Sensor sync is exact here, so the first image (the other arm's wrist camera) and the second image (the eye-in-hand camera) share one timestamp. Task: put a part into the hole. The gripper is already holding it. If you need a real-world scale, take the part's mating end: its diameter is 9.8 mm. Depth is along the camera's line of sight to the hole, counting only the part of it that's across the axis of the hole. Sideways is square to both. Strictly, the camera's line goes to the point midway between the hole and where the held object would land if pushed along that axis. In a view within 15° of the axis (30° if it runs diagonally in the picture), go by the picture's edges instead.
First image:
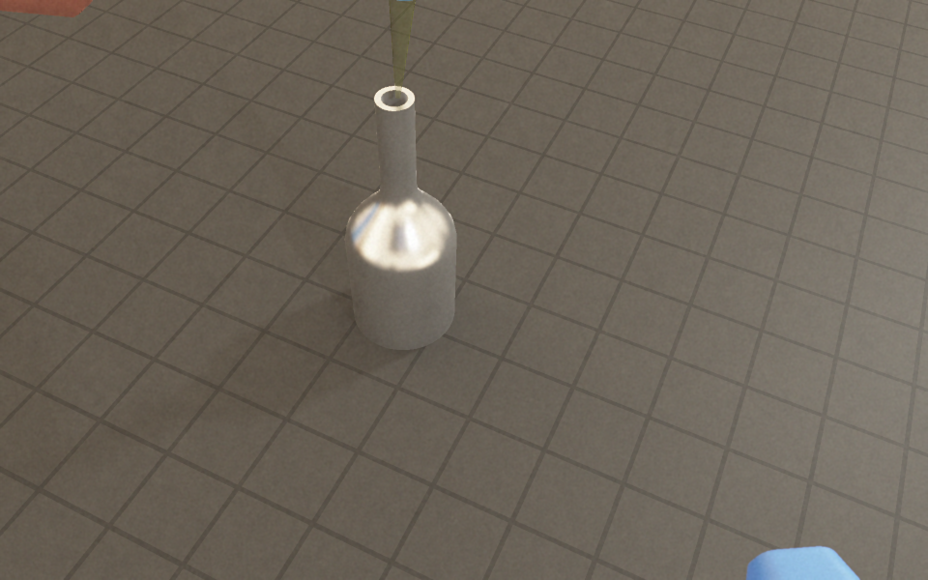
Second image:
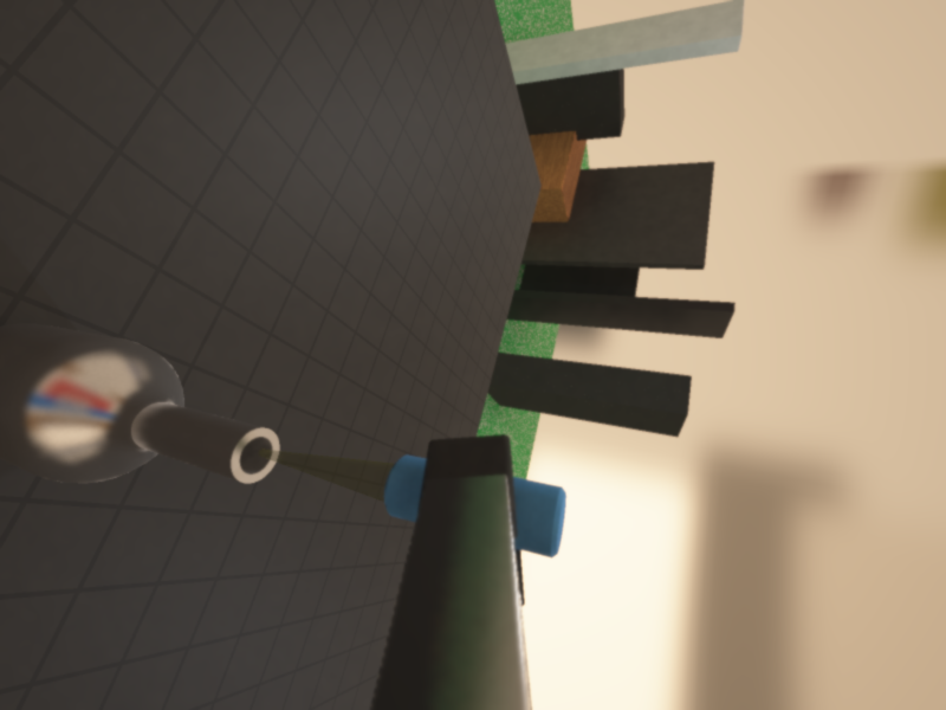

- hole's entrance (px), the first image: (394, 98)
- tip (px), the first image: (397, 97)
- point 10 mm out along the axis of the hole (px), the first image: (393, 76)
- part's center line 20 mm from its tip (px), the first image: (399, 52)
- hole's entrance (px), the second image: (256, 455)
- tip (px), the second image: (261, 452)
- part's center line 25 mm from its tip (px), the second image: (334, 469)
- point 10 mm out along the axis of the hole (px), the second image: (282, 463)
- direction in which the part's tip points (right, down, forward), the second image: [-0.94, -0.10, 0.33]
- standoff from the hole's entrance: 0 mm
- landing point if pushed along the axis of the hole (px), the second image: (260, 452)
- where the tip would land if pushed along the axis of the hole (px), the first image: (397, 97)
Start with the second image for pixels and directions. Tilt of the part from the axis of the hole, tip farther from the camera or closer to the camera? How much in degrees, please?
3° closer
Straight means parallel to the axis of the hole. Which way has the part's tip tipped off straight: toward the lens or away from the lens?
Toward the lens, by 3°.
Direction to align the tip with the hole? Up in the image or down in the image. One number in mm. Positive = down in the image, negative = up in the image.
+1
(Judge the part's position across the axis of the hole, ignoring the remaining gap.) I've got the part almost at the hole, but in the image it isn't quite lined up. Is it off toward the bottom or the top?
top
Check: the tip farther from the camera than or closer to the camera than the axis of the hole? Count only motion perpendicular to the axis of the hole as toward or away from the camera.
farther
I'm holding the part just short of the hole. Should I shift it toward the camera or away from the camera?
I should shift it toward the camera.
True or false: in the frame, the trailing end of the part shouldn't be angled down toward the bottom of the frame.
False
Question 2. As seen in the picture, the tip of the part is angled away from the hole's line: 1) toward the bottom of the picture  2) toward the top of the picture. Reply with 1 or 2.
1
